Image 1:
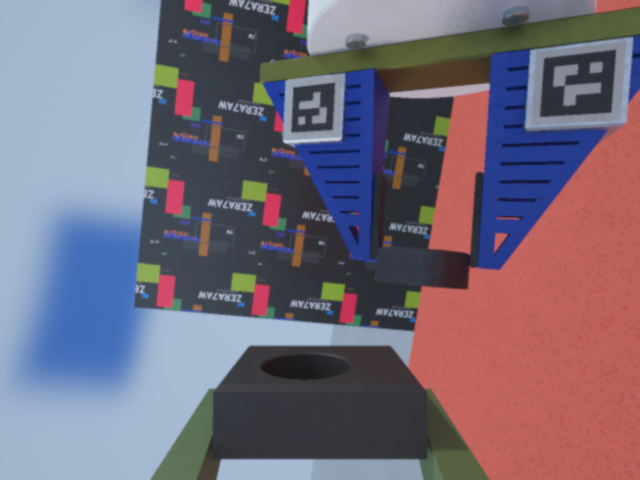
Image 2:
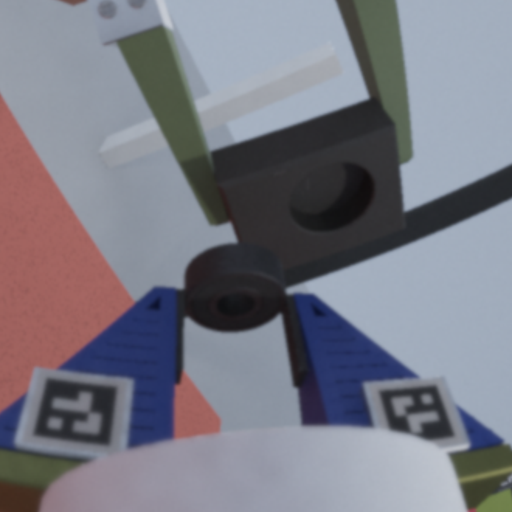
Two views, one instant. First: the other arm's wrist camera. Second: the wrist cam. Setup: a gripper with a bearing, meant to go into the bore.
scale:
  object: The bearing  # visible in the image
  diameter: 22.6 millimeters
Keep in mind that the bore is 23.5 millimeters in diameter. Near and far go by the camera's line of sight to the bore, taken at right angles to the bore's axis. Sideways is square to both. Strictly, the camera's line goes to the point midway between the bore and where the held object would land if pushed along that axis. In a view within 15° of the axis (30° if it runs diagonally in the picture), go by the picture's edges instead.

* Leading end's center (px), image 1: (420, 284)
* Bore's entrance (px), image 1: (306, 364)
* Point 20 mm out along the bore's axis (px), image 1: (306, 289)
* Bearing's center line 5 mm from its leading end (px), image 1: (421, 264)
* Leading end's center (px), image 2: (233, 275)
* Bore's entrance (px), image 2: (332, 200)
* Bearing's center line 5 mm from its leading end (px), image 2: (234, 292)
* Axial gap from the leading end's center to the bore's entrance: 21.7 mm
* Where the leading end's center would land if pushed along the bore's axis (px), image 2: (222, 215)
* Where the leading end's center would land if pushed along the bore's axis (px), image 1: (421, 372)
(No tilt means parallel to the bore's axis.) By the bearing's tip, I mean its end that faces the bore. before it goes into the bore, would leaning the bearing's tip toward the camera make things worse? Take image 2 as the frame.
yes
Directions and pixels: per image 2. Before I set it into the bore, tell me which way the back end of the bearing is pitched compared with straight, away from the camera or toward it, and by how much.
Away from the camera by 1.6°
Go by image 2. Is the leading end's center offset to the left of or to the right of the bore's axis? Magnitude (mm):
Left, 28.7 mm
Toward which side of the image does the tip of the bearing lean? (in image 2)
Right
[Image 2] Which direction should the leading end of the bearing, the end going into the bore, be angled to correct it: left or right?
left
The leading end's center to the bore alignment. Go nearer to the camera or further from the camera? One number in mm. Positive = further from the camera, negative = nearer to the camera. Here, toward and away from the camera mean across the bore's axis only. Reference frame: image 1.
3.5
